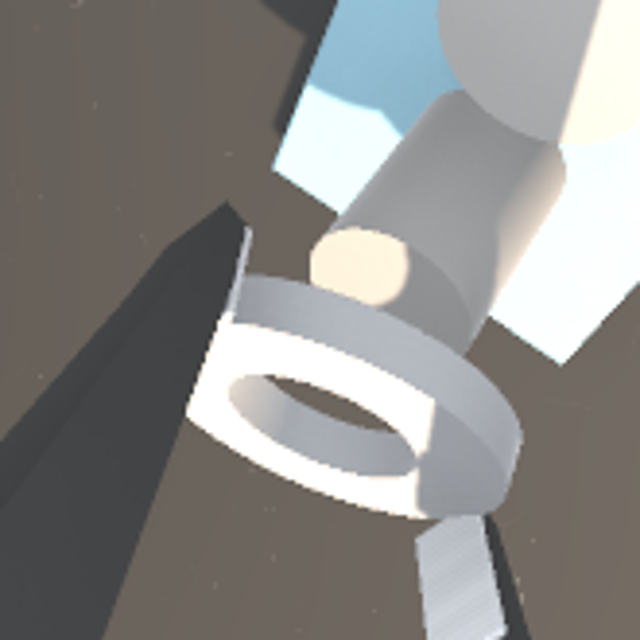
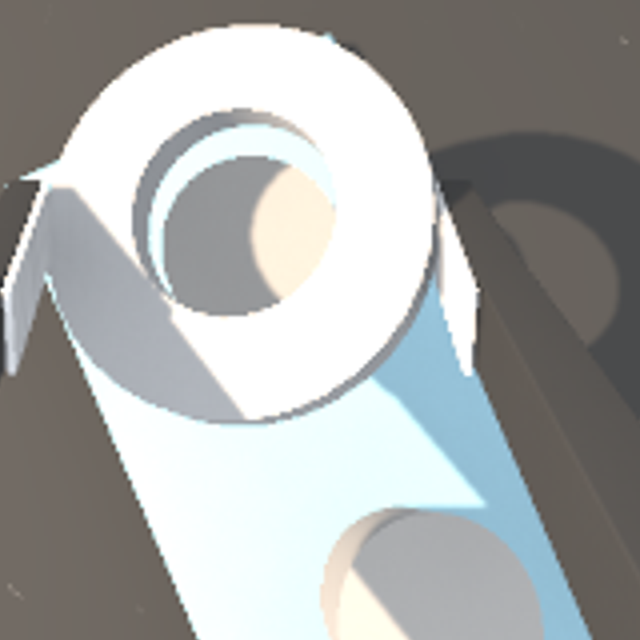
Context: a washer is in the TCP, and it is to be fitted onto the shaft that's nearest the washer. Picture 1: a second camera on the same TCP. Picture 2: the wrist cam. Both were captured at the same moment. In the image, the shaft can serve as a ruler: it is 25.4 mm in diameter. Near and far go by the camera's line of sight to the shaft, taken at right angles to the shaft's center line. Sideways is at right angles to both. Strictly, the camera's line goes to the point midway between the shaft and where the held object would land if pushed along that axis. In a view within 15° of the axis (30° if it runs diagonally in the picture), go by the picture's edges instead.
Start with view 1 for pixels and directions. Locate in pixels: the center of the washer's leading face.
(339, 382)

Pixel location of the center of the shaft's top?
(388, 301)

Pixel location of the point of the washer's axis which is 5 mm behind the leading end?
(325, 416)

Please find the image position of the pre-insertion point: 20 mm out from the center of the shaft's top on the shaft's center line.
(315, 404)

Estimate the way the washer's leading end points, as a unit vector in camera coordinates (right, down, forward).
[0.36, -0.77, 0.52]

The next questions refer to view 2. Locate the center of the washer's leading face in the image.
(245, 222)

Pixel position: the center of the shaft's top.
(252, 244)

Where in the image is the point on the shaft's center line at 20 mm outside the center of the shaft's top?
(253, 214)

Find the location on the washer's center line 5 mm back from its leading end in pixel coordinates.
(235, 212)

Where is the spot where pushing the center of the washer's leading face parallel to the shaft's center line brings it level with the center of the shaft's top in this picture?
(245, 244)

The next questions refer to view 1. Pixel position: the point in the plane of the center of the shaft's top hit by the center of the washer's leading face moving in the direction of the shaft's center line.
(392, 306)

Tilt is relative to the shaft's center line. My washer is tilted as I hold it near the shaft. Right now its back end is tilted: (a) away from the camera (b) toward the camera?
a

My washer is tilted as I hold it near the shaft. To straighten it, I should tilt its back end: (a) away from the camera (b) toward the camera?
b

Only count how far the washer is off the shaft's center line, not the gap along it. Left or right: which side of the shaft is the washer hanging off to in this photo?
right

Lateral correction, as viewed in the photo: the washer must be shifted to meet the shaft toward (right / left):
Left
